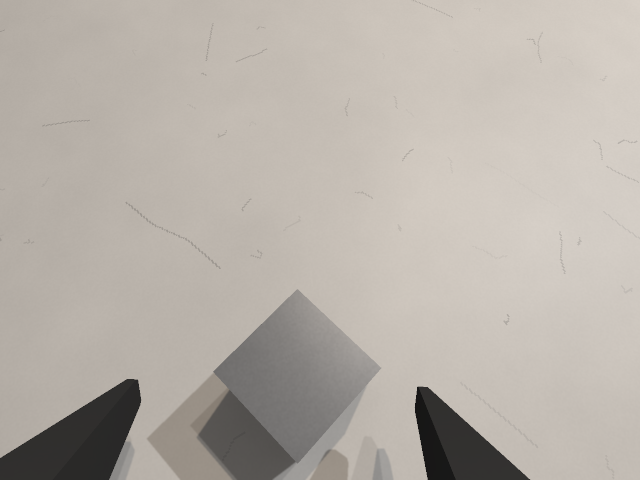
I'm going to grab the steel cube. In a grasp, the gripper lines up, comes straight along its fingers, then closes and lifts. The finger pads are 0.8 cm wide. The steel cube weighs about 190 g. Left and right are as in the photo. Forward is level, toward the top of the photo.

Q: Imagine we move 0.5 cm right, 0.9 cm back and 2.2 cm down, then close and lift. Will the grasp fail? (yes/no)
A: yes
